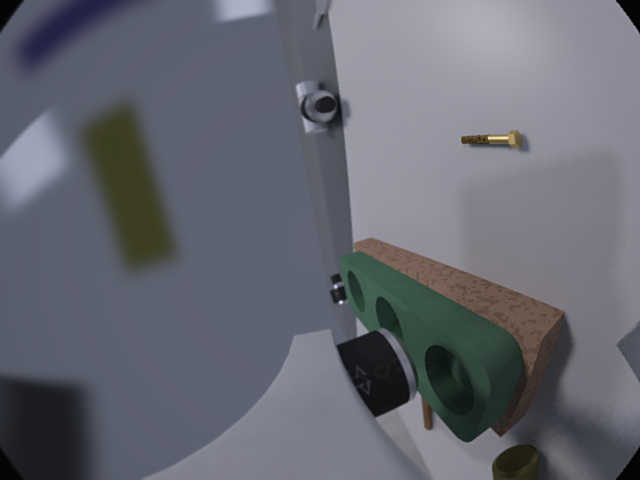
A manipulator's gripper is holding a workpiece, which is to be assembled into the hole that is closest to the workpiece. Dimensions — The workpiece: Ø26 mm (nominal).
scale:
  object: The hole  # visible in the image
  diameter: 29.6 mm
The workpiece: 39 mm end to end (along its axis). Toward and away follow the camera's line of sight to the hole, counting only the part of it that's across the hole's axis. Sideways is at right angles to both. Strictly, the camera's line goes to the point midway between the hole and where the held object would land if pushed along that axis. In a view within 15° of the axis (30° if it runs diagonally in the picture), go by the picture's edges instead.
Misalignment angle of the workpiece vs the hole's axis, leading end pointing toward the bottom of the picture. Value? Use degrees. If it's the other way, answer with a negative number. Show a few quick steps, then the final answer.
Leading end at (400, 362)
10 mm back along its center line: (371, 375)
If it were straight, that would be at (371, 374)
The difference has a component of 0.6 px toward the bottom of the picture
At about 3.09 px/mm, that's 0.6 / 3.09 = 0.2 mm
Its rear end leans asin(0.2 / 10) = 1° that way, so its leading end points toward the top of the picture
=> -1
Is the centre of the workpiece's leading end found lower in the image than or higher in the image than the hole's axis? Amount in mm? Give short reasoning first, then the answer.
Leading end at (400, 362), hole at (446, 381)
Gap along the axis ≈ 14.7 mm
Pushed straight in, it lands at (437, 343)
Its miss has a component of 38.0 px toward the top of the picture
Scale that way ≈ 2.73 px/mm
Offset = 38.0 / 2.73 = 13.9 mm
=> Higher, 13.9 mm
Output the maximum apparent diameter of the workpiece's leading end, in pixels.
66 px
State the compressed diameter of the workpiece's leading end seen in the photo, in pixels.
22 px
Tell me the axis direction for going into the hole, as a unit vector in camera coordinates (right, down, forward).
[0.95, -0.27, 0.17]
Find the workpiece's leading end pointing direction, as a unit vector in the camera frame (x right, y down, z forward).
[0.94, -0.28, 0.18]
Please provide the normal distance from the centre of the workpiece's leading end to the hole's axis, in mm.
15.6 mm
